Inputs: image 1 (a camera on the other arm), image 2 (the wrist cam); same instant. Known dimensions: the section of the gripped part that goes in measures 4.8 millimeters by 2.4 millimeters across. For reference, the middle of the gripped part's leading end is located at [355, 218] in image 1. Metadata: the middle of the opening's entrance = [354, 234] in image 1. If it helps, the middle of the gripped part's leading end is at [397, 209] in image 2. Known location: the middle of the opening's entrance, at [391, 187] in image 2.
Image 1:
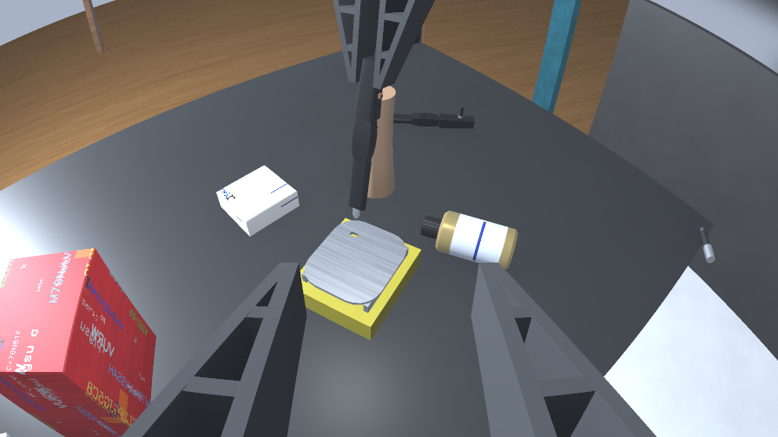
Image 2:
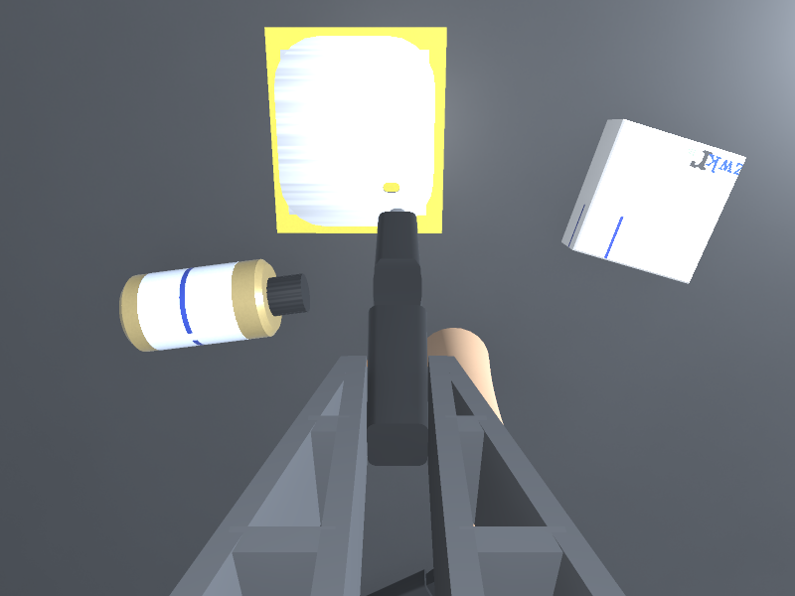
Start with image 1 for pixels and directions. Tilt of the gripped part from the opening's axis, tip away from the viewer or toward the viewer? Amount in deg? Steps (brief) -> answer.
If it were straight, the gripped part would be seen about 45° from end-on
It's seen about 57° from end-on
Its rear end leans 57 - 45 = 12° away from the viewer, so its tip points toward the viewer
Answer: Toward, 12°

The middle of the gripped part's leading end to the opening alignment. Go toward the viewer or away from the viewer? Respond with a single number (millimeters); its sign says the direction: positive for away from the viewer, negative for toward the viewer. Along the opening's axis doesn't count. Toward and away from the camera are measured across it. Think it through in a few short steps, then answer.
Tip at [355, 218], opening at [354, 234]
Gap along the axis ≈ 8.2 mm
Pushed straight in, it lands at [356, 227]
Its miss has a component of 7.1 px away from the viewer
Scale that way ≈ 1.18 px/mm
Offset = 7.1 / 1.18 = 6.0 mm
Answer: -6.0

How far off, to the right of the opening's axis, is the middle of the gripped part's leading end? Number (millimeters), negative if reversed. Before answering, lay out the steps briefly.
Tip at [355, 218], opening at [354, 234]
Gap along the axis ≈ 8.2 mm
Pushed straight in, it lands at [356, 227]
Its miss has a component of 2.4 px to the right
Scale that way ≈ 1.61 px/mm
Offset = 2.4 / 1.61 = 1.5 mm
Answer: 1.5

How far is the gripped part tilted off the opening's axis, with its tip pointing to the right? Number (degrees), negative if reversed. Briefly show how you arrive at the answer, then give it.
Tip at [355, 218]
50 mm back along its center line: [364, 143]
If it were straight, that would be at [353, 152]
The difference has a component of 11.0 px to the right
At about 1.83 px/mm, that's 11.0 / 1.83 = 6.0 mm
Its rear end leans asin(6.0 / 50) = 7° that way, so its tip points to the left
Answer: -7
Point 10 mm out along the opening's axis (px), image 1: [353, 223]
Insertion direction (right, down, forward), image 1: [-0.03, 0.70, 0.71]
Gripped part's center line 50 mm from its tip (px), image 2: [397, 290]
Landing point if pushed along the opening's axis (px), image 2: [397, 206]

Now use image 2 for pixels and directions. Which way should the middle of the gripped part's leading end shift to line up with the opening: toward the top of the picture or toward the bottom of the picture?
Up
